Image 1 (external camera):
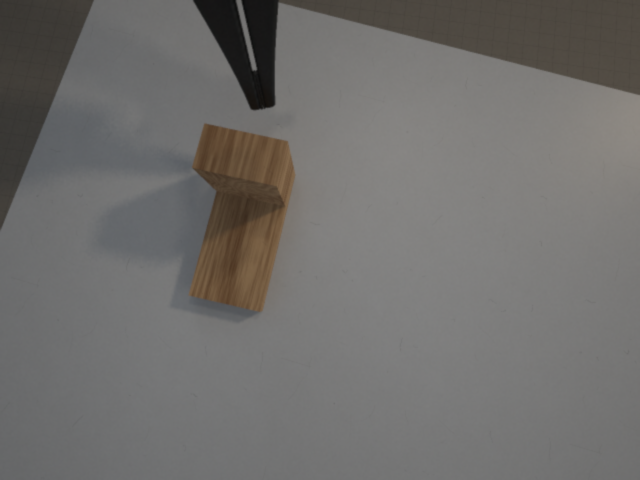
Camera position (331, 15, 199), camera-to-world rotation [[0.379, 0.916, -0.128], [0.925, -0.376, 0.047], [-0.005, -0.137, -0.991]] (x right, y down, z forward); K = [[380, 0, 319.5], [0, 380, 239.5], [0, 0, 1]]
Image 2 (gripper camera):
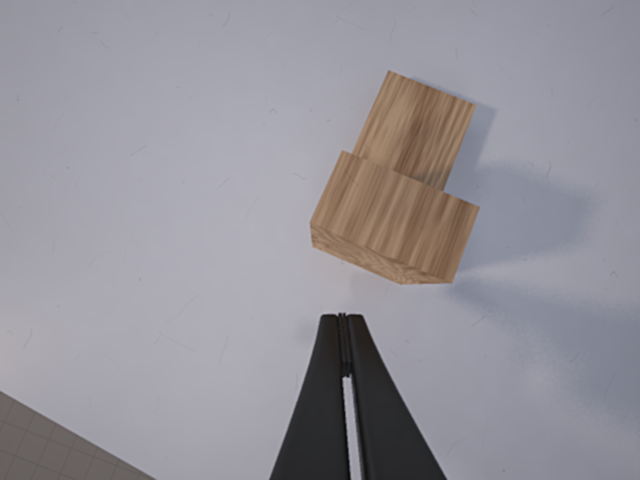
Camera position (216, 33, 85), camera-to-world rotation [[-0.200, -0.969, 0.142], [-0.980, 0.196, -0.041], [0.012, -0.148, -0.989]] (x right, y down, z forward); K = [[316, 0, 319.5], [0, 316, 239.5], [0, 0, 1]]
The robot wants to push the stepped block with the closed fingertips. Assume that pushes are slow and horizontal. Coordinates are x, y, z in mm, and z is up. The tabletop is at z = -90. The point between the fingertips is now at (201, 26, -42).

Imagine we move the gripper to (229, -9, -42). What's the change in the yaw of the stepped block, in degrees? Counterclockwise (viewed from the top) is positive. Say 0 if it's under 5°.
15

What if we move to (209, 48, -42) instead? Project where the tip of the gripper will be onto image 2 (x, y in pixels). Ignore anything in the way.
(281, 310)

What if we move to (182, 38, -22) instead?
(322, 395)

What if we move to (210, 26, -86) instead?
(331, 293)

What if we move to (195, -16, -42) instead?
(447, 312)

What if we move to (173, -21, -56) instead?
(459, 360)

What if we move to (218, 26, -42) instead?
(332, 277)

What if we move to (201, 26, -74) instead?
(336, 313)

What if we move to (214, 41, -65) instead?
(300, 292)
